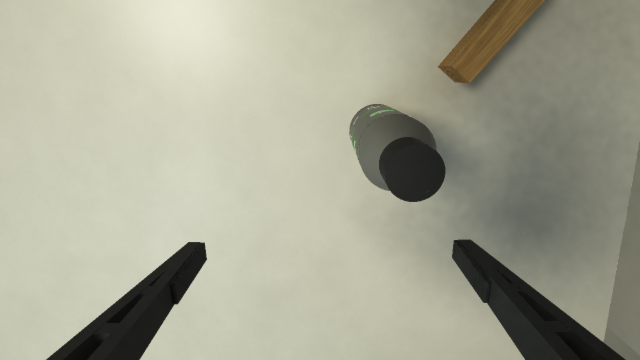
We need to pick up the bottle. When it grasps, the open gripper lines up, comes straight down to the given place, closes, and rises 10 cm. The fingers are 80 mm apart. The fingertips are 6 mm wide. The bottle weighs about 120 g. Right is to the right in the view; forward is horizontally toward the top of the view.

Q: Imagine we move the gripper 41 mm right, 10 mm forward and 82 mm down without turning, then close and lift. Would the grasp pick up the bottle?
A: Yes.

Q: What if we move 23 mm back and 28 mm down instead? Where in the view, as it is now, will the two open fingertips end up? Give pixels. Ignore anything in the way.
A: [233, 267] and [422, 265]

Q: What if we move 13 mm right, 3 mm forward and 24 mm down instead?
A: [258, 214] and [464, 212]

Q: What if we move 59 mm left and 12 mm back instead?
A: [35, 280] and [269, 278]

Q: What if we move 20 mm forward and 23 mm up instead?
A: [167, 223] and [495, 219]
